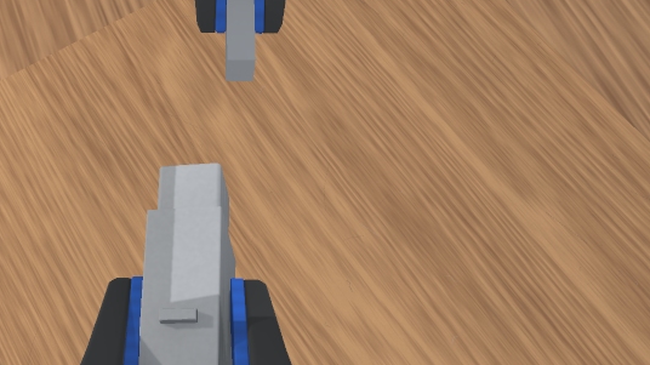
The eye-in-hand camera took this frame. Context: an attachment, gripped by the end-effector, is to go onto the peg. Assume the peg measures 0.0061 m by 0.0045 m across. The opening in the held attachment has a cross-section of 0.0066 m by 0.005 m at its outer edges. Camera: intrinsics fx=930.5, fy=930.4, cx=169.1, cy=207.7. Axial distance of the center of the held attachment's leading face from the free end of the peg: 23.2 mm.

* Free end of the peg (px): (240, 70)
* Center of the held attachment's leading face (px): (195, 182)
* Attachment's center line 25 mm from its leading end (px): (189, 341)
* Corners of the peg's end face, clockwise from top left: (227, 59), (255, 60), (253, 81), (225, 80)
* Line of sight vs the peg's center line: 57°
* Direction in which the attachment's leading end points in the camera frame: [0.04, -0.87, 0.50]
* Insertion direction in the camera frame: [0.02, -0.91, 0.42]
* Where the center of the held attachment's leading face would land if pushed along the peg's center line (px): (196, 51)
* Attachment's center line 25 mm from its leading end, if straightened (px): (193, 347)
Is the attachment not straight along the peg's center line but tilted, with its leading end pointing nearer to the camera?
No
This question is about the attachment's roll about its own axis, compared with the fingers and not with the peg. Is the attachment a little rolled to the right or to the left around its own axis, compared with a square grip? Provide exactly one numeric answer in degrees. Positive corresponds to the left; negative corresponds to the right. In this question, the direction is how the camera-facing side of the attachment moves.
+10
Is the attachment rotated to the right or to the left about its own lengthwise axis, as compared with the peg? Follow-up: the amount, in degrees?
Left, 10°
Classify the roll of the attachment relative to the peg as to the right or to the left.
Left
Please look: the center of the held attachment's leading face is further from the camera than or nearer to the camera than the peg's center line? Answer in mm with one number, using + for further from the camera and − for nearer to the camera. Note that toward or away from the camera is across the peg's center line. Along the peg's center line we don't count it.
-6
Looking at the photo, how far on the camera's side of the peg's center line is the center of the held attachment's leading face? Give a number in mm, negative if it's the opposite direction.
+6
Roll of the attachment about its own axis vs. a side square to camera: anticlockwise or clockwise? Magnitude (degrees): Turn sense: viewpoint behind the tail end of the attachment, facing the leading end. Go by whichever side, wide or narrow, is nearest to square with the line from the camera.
Anticlockwise, 10°
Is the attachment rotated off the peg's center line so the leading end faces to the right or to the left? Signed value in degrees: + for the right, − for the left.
+1
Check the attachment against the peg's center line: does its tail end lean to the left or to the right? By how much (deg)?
Left, 1°
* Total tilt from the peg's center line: 5°
